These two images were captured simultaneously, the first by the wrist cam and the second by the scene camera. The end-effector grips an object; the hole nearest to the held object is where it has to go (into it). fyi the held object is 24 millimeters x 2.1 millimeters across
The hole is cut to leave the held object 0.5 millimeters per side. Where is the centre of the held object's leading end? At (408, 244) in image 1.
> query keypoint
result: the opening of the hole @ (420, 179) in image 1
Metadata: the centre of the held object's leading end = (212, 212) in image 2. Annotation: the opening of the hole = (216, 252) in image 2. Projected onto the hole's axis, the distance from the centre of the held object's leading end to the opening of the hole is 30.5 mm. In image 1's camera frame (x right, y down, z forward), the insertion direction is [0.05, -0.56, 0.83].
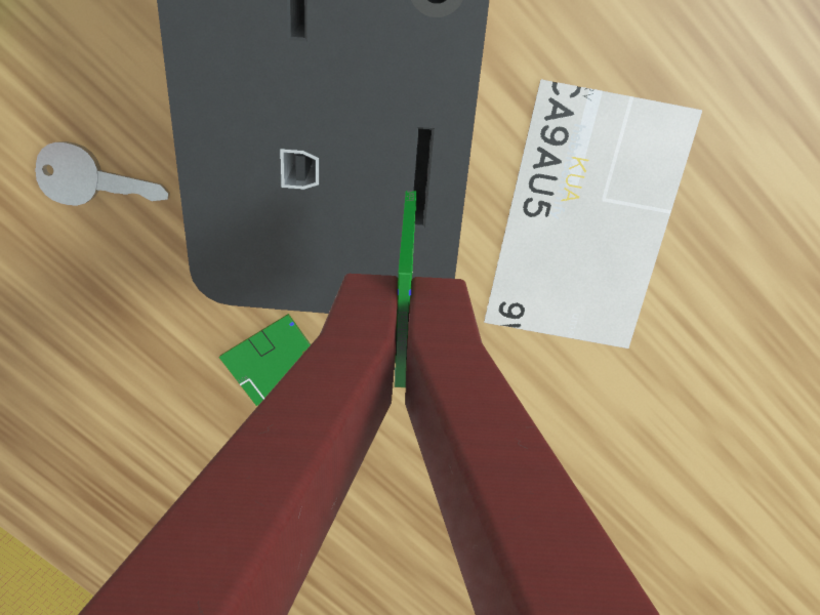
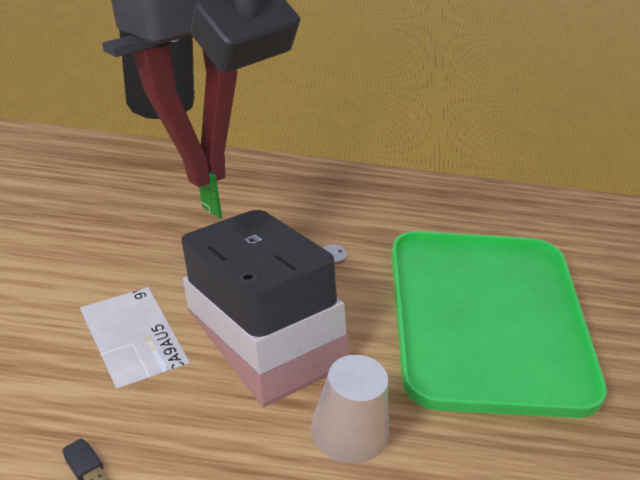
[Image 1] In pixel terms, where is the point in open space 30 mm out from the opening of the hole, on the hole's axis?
(416, 238)
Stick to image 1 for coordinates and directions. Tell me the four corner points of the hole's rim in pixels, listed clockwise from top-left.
(418, 129), (431, 130), (423, 226), (410, 225)
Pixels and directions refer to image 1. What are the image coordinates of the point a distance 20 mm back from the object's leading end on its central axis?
(404, 296)
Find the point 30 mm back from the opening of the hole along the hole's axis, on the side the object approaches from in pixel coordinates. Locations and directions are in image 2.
(211, 214)
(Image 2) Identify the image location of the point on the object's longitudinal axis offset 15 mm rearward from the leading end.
(209, 193)
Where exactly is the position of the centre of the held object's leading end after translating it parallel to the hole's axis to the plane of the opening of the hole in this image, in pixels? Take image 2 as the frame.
(218, 251)
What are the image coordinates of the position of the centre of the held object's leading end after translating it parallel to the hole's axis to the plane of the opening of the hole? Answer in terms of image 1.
(414, 183)
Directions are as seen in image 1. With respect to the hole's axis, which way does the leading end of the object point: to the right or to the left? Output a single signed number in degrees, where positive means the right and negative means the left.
-1
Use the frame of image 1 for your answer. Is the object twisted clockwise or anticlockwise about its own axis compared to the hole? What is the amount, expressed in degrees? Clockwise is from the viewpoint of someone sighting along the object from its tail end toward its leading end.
2° anticlockwise
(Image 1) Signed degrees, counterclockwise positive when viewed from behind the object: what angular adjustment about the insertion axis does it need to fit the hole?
-2
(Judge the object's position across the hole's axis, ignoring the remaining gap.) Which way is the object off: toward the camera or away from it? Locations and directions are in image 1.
Away from the camera, 1.1 mm.
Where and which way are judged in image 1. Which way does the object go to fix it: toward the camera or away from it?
Toward the camera, 1.1 mm.
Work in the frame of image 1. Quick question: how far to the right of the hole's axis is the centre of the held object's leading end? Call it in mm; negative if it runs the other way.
-1.5
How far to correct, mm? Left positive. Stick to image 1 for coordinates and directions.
-1.5 mm
